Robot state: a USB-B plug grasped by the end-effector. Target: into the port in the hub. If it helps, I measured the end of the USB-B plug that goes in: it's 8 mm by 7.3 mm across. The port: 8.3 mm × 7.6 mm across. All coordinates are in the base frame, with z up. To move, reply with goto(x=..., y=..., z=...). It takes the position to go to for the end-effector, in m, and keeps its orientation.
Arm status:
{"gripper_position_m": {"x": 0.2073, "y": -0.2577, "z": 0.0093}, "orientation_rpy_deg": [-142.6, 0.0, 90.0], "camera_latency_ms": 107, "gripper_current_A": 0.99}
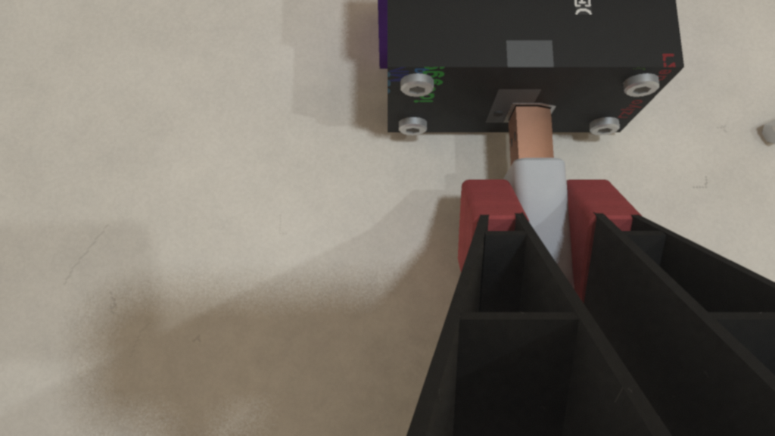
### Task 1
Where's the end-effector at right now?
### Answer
{"x": 0.2073, "y": -0.2577, "z": 0.0093}
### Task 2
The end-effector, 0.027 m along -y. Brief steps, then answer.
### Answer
Now at {"x": 0.2073, "y": -0.2577, "z": 0.0093}
Move by {"x": 0.0000, "y": -0.0270, "z": 0.0000}
x: 0.2073 + 0.0000 = 0.2073
y: -0.2577 - 0.0270 = -0.2847
z: 0.0093 + 0.0000 = 0.0093
So: goto(x=0.2073, y=-0.2847, z=0.0093)
